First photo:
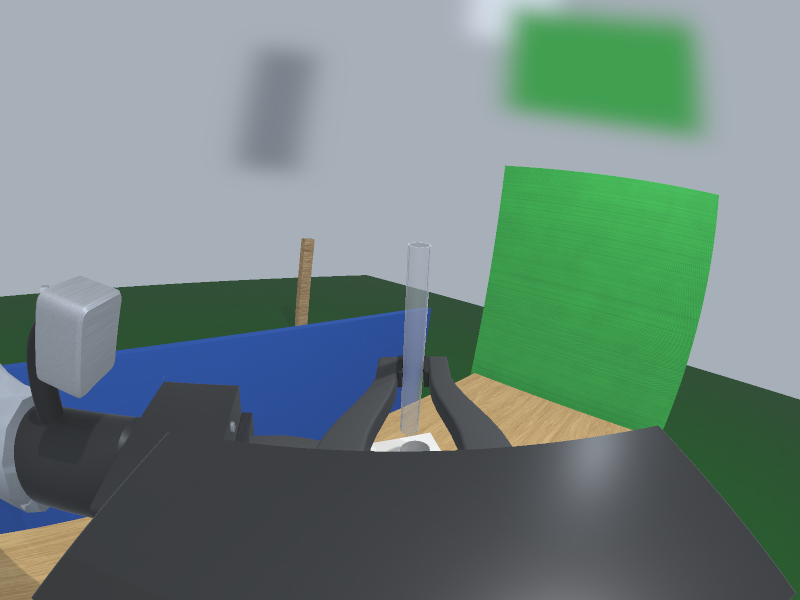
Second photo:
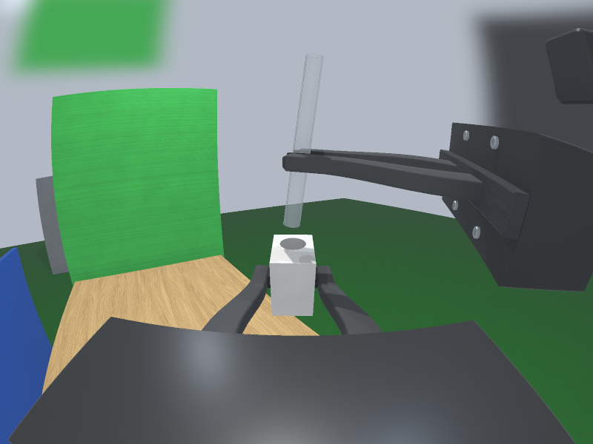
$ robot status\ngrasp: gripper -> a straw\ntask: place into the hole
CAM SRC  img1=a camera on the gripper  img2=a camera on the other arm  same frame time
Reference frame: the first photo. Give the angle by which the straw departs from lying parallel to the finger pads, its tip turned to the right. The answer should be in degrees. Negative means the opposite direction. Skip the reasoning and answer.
-3.4
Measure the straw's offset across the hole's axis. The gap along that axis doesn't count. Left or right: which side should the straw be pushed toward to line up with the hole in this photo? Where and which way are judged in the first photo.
right
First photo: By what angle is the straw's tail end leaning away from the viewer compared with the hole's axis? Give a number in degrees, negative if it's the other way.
-5.9
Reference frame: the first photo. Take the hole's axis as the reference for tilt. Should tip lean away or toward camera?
toward
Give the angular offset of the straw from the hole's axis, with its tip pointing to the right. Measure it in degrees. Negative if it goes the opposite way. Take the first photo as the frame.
-3.4
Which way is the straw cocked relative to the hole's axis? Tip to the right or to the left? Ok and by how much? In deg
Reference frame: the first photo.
Left, 3.4°
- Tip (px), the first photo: [409, 429]
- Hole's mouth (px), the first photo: [414, 449]
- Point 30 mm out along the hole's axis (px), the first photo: [414, 392]
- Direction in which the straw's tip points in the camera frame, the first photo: [-0.03, 0.93, 0.37]
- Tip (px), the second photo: [291, 224]
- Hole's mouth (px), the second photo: [293, 243]
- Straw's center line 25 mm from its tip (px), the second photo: [298, 173]
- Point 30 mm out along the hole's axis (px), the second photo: [293, 185]
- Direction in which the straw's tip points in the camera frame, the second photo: [-0.13, 0.92, 0.36]
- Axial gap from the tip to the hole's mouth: 11.5 mm
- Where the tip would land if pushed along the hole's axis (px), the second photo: [291, 245]
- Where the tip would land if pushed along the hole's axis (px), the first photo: [409, 449]
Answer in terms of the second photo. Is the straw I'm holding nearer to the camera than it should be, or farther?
It's nearer than it should be.
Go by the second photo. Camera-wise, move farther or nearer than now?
Farther
